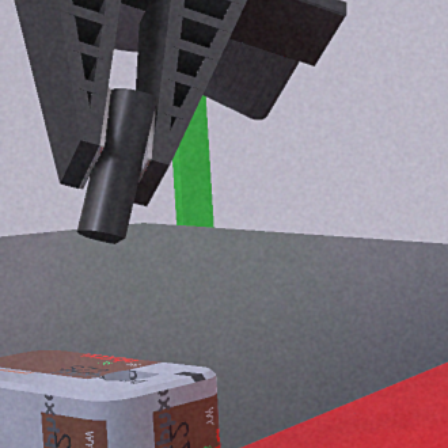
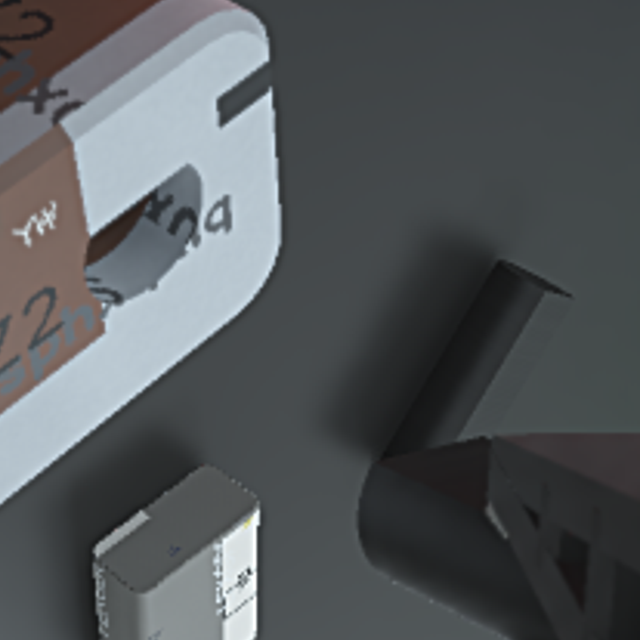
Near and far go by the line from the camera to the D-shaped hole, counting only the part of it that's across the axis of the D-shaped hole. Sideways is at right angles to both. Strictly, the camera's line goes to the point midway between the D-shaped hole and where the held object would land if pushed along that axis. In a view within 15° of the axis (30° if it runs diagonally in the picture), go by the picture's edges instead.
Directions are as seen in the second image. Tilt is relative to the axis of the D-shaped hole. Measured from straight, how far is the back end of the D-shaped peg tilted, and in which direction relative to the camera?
20°, toward the camera
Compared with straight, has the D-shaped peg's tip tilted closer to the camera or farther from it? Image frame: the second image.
Farther from the camera.
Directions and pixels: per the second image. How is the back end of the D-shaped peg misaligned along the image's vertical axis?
Tilted up
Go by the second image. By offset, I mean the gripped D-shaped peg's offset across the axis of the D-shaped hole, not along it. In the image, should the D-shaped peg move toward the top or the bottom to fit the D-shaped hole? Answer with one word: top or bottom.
top
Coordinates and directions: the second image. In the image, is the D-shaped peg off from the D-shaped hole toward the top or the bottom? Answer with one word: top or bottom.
bottom
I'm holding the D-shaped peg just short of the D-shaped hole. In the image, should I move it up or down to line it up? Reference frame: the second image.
up
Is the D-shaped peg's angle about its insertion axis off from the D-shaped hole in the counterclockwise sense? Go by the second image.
No.
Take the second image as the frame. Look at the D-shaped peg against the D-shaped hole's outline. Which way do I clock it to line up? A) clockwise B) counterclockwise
B
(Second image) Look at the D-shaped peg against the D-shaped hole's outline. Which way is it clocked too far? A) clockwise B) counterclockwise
A
